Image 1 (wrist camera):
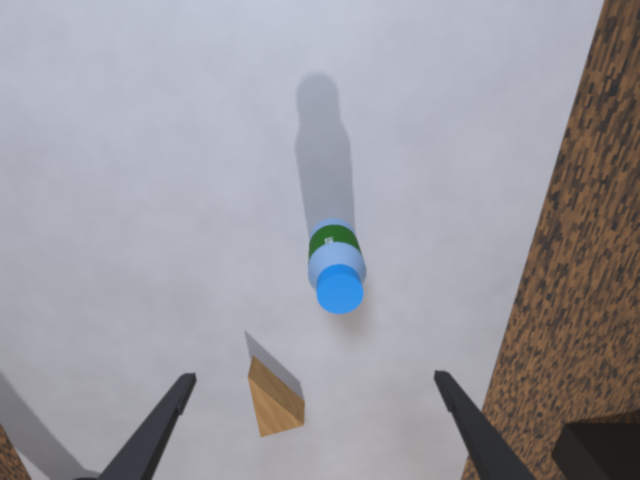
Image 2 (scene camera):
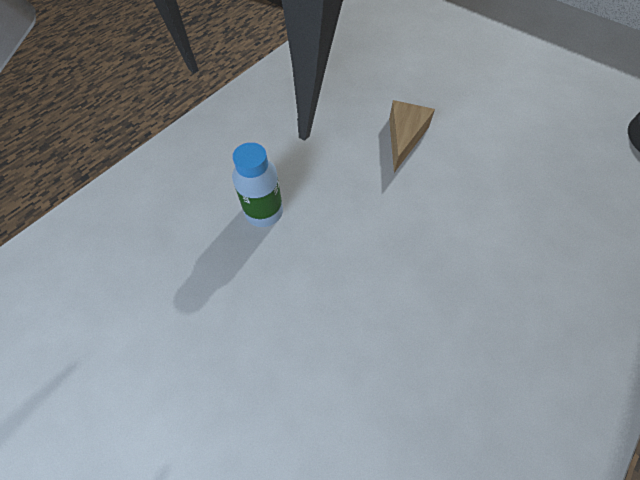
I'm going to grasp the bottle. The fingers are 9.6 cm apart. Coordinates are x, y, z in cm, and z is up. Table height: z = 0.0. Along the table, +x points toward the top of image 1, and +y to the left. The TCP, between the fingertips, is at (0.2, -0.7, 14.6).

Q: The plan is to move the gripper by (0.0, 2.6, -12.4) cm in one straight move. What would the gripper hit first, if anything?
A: The bottle

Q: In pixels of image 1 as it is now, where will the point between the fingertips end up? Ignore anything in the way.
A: (281, 249)

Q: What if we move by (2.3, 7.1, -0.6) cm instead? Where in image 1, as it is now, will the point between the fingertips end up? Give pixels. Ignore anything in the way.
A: (133, 321)

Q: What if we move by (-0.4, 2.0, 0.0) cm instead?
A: (267, 383)

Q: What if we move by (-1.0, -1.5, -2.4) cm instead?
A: (346, 351)

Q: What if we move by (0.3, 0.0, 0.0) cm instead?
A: (315, 369)

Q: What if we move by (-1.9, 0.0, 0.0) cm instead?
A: (316, 409)

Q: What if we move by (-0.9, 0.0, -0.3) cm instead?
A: (315, 386)

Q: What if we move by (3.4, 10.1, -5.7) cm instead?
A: (124, 244)

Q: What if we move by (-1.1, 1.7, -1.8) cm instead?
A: (279, 361)
